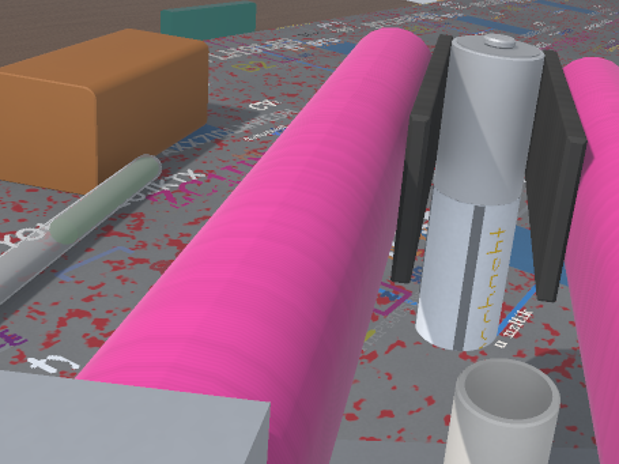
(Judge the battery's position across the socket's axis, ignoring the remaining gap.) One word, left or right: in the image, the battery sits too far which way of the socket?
left
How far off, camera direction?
6.2 mm too far from the camera.
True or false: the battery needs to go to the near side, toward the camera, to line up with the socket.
True
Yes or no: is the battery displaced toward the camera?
No
